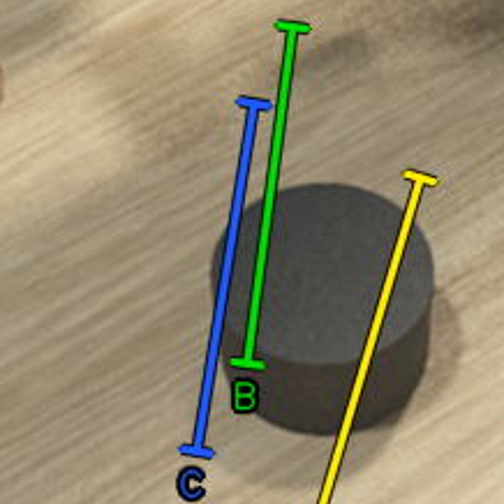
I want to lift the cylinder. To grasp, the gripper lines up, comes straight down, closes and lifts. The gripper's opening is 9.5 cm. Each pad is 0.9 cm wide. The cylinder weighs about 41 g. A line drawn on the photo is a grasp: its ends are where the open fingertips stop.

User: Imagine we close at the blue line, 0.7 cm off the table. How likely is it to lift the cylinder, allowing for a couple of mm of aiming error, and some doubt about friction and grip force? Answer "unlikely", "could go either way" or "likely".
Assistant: unlikely
